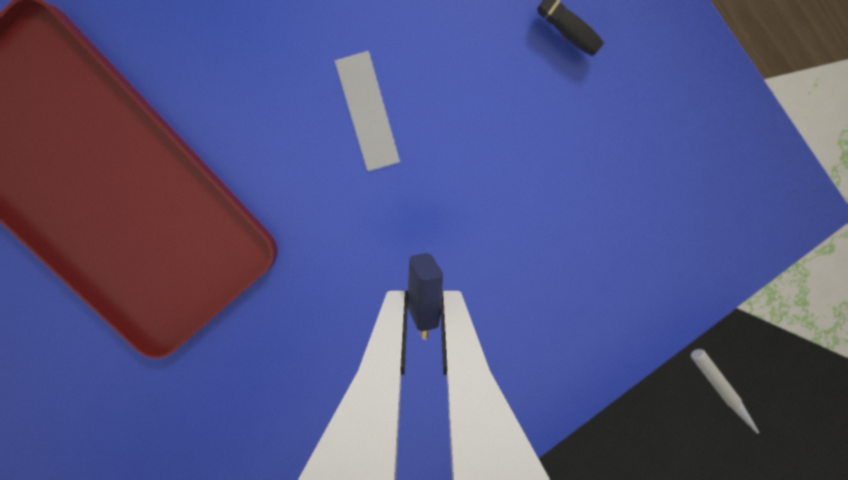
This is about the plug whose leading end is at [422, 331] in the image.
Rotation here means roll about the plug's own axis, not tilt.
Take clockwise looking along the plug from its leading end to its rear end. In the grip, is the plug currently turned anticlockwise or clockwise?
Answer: Clockwise
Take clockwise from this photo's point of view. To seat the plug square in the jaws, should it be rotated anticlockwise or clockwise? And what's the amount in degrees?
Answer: 19.7 deg clockwise
